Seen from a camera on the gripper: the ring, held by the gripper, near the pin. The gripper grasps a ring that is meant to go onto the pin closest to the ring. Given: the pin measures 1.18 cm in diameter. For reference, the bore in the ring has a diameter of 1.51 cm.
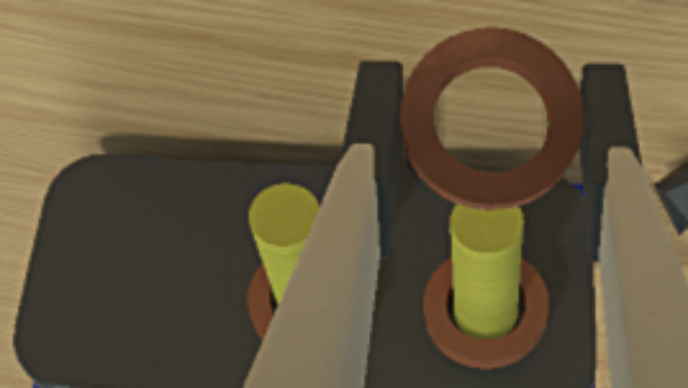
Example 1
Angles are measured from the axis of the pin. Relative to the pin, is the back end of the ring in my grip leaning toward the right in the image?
Yes
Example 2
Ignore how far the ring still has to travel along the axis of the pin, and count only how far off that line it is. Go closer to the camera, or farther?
Farther.
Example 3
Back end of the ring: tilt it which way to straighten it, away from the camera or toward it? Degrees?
Away from the camera, 19°
